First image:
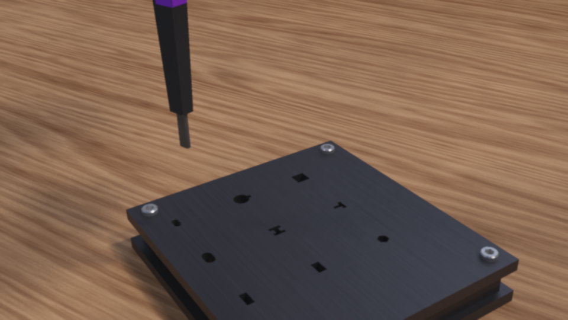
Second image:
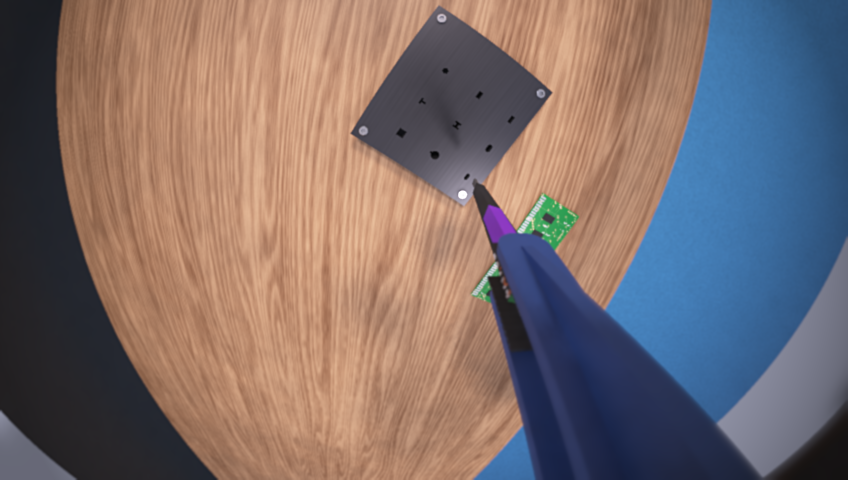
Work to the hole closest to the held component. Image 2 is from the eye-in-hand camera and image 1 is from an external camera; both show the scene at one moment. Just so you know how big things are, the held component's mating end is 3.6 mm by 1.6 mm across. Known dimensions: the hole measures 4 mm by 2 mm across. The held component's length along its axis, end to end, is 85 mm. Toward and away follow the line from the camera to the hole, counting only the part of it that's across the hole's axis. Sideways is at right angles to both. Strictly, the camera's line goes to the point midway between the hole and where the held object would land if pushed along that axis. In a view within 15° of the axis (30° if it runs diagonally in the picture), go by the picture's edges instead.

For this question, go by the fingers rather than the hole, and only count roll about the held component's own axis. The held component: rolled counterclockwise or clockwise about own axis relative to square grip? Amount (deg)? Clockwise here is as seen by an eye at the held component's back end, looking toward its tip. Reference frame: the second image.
Unclear from this view: somewhere between 24° clockwise and 10° counterclockwise. I'd look again from closer, or from another side.
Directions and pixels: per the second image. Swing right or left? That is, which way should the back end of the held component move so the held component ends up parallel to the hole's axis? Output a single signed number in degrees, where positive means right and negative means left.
0
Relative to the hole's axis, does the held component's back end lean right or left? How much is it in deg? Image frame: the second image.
0°
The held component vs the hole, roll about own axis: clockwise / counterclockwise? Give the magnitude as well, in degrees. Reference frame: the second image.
Can't tell exactly from this view: somewhere between 3° clockwise and 31° counterclockwise. I'd look again from closer, or from another side.
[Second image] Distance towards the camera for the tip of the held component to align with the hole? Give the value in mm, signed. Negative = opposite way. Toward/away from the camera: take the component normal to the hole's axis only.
-5.2
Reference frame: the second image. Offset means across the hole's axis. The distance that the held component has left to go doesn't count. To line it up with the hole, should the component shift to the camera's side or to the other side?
the other side
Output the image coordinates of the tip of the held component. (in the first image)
(185,146)
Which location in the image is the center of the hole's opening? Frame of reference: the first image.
(176,222)
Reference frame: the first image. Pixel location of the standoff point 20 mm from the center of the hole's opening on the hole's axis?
(168,163)
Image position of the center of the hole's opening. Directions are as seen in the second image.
(466,176)
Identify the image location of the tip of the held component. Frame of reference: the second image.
(474,181)
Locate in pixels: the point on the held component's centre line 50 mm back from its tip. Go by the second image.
(497,227)
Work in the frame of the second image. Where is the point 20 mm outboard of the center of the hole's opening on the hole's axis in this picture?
(472,188)
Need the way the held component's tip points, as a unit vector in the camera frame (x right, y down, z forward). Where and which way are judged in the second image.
[-0.02, -0.48, 0.88]
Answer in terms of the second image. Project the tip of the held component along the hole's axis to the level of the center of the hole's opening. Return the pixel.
(466,167)
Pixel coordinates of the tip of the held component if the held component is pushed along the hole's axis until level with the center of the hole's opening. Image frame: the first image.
(193,225)
